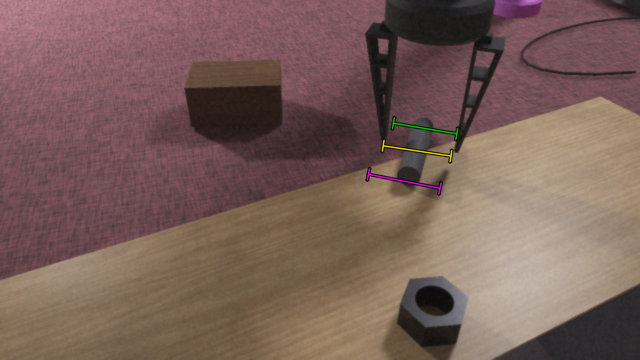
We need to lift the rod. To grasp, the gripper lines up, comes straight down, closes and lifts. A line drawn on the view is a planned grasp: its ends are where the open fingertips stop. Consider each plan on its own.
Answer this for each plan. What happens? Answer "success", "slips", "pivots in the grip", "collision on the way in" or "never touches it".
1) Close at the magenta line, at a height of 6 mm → success
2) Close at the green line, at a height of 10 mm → success
